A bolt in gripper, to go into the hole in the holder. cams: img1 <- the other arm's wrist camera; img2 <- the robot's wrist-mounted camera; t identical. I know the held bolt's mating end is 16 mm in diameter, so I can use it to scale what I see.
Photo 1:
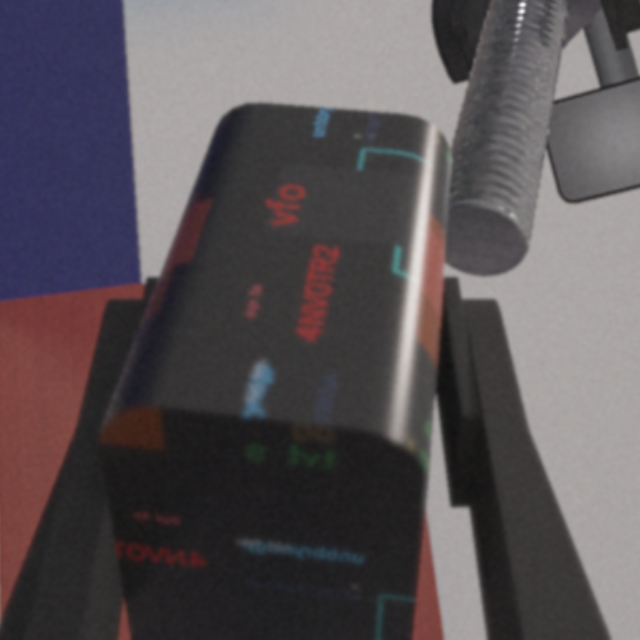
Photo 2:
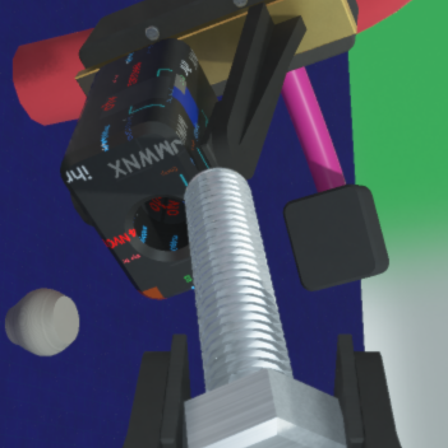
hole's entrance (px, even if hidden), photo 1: (340, 228)
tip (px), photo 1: (477, 242)
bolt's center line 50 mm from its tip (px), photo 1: (516, 65)
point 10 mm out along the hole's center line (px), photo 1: (348, 186)
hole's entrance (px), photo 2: (165, 228)
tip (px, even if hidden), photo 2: (217, 195)
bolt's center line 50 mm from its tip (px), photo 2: (240, 332)
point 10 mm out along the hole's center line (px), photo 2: (161, 251)
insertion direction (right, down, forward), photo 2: [-0.02, -0.59, 0.80]
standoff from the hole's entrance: 11.6 mm
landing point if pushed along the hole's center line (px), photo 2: (219, 170)
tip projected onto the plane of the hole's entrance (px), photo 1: (476, 292)
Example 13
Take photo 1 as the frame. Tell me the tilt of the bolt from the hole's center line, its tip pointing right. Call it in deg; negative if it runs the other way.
-7
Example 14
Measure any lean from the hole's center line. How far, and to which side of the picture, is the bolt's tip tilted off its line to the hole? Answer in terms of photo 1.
7° to the left
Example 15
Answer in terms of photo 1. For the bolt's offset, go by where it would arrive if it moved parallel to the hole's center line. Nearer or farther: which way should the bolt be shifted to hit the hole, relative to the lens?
Nearer
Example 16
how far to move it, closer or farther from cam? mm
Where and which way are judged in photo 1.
closer, 9.1 mm
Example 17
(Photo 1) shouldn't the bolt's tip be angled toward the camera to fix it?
yes
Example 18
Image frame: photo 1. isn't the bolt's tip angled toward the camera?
no
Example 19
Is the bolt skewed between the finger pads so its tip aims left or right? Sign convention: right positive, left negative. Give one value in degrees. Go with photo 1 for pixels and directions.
-7
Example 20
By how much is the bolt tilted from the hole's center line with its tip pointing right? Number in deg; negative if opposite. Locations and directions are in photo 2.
-7
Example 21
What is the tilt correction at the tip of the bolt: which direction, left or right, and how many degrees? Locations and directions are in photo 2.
Right, 7°
